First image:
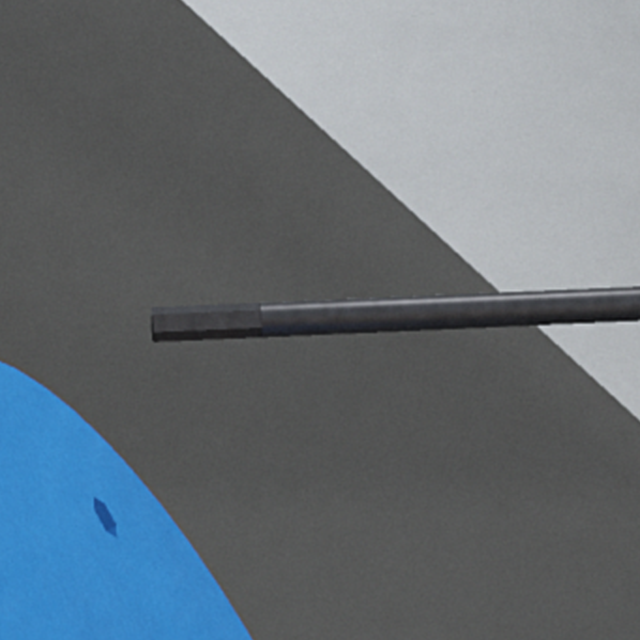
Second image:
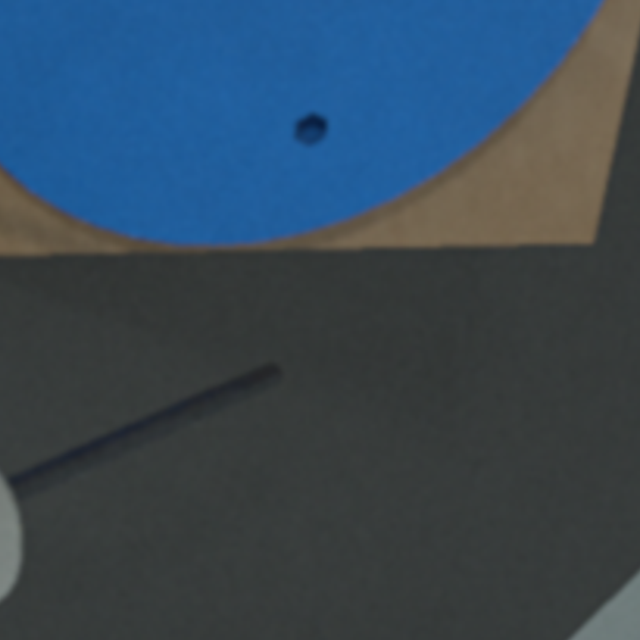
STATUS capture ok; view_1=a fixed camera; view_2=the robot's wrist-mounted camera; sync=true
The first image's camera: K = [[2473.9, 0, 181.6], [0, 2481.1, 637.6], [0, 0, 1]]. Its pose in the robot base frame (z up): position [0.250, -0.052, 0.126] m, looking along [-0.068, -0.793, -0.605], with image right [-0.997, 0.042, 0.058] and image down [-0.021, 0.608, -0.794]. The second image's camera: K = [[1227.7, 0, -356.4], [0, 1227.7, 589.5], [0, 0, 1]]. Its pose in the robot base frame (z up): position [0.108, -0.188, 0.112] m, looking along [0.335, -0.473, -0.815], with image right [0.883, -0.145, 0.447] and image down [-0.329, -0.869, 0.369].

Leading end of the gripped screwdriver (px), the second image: (273, 373)
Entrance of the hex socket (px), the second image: (310, 129)
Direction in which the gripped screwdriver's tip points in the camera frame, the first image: [-1.00, 0.04, -0.01]
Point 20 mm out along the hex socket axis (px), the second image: (301, 168)
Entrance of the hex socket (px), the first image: (105, 517)
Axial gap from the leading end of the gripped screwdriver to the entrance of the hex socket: 4.8 mm
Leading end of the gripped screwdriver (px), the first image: (151, 324)
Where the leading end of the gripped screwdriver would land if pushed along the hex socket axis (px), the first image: (107, 350)
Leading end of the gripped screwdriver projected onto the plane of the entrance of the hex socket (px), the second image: (276, 360)

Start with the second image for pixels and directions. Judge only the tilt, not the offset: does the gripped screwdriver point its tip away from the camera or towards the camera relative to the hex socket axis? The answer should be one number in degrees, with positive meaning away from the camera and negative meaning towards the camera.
-3
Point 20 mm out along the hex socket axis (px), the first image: (314, 401)

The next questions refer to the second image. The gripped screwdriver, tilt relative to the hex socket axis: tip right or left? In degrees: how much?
Right, 31°

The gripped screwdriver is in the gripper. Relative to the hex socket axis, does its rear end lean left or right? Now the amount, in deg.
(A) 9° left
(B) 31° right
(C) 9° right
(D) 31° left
D

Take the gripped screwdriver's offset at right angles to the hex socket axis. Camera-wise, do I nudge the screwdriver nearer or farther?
nearer

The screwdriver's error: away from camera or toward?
Away from the camera.
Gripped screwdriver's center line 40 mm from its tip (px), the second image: (46, 475)
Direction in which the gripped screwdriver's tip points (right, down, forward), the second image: [0.84, -0.36, 0.40]
